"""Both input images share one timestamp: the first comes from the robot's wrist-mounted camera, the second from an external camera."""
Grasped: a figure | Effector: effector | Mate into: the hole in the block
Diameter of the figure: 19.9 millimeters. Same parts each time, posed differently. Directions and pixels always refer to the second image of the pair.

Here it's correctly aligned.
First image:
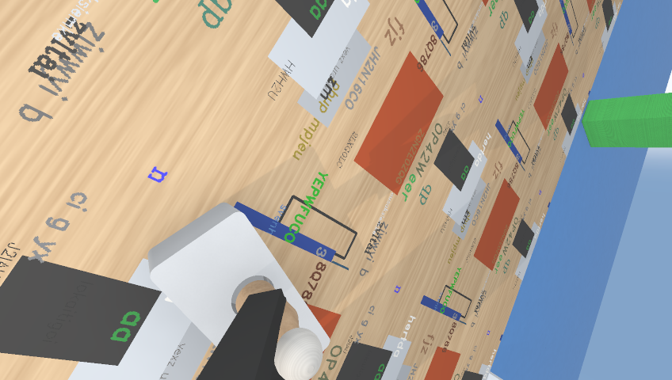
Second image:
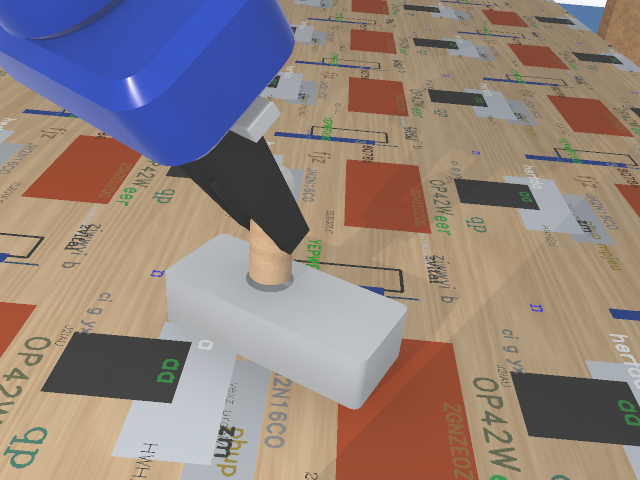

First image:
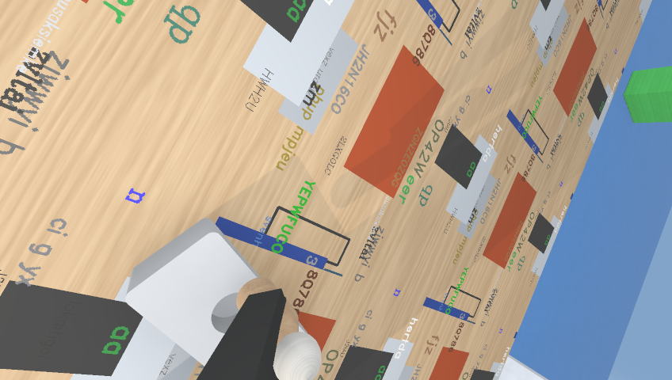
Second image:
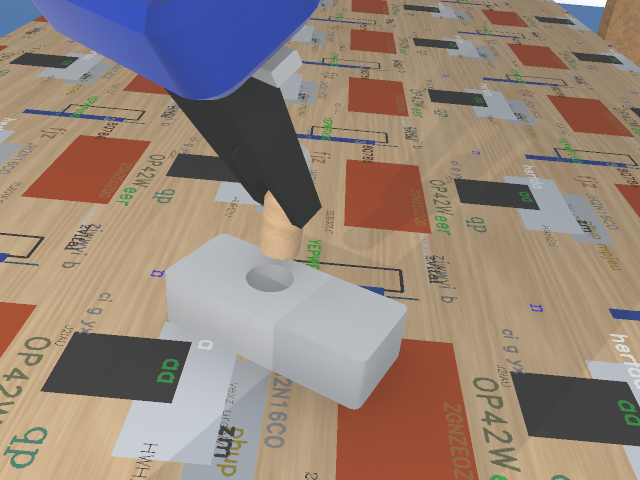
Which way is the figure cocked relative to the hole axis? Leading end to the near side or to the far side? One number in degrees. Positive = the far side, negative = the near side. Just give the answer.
1
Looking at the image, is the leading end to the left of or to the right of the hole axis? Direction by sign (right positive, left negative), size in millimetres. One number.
3.9
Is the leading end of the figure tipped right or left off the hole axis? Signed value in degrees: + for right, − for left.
-4
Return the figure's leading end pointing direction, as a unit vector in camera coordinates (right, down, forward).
[-0.14, 0.83, 0.54]

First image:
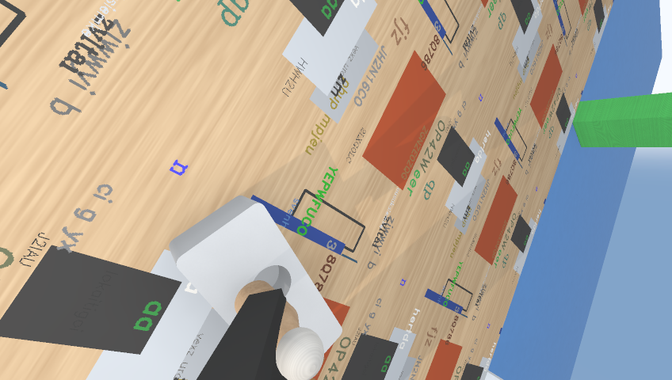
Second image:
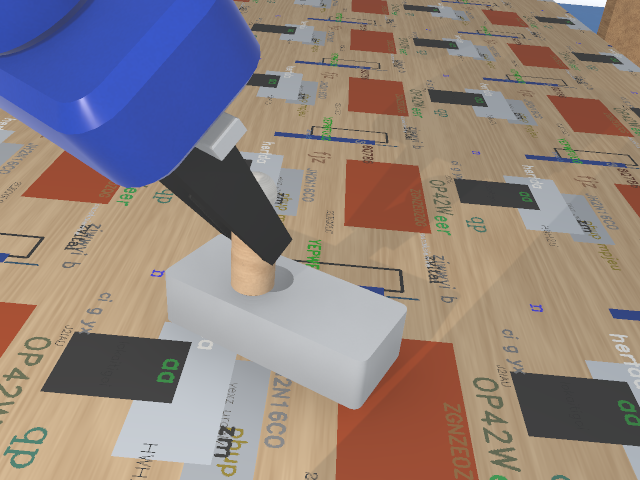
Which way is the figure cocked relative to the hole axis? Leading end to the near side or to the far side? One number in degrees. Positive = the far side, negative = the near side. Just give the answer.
0
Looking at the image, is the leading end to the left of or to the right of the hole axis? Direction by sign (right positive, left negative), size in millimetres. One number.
-7.9
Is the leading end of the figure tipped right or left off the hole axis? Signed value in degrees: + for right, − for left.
-1
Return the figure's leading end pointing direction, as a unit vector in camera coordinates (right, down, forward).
[-0.09, 0.84, 0.53]

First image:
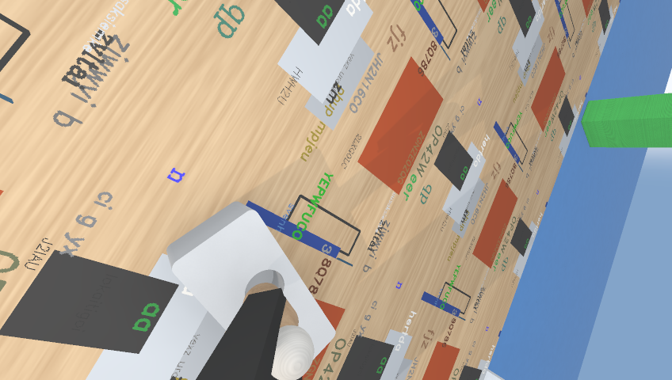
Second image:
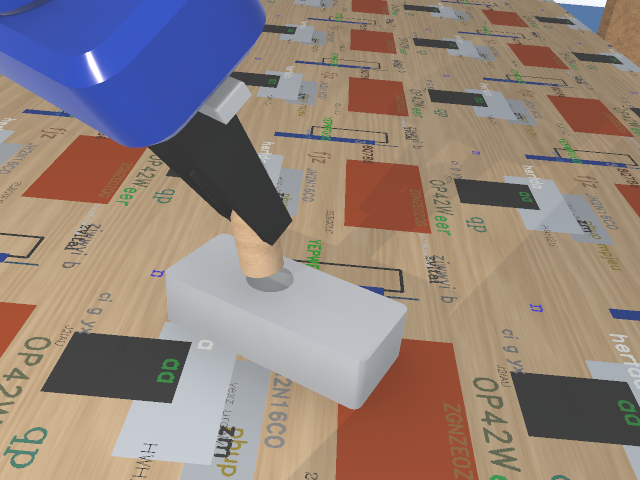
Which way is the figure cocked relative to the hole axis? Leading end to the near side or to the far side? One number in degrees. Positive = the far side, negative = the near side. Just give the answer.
-1
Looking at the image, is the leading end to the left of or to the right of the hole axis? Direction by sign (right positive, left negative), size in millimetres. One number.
-3.6
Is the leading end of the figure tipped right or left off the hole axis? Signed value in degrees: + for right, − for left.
10
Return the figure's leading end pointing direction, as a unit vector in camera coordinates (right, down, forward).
[0.10, 0.85, 0.52]

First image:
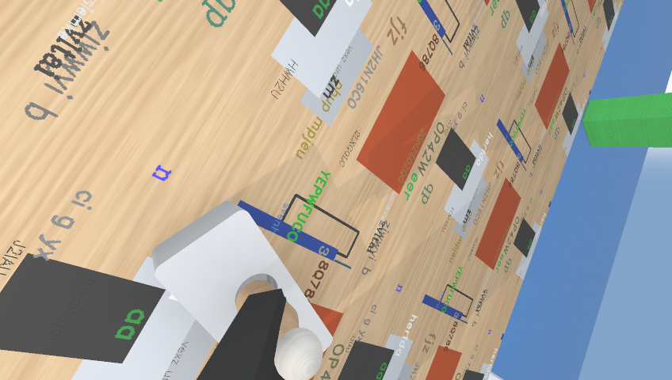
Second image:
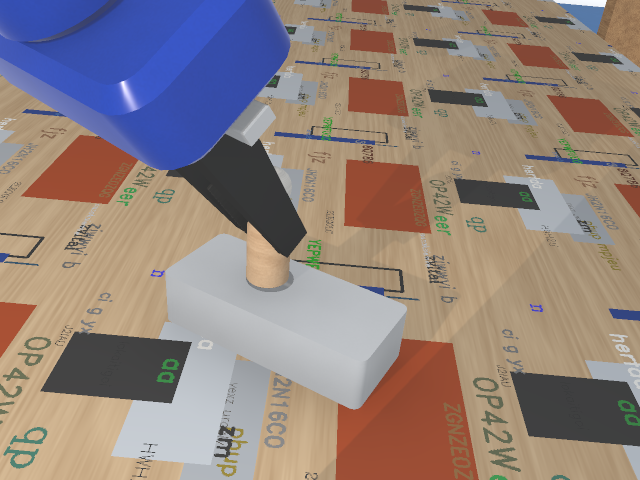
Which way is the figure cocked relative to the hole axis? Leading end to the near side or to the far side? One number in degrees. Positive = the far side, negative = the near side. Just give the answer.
0
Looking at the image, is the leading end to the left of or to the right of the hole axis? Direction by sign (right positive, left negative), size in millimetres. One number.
-1.2
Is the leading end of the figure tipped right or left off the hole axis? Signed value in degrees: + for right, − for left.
0
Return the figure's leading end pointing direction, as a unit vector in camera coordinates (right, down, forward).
[-0.08, 0.85, 0.53]
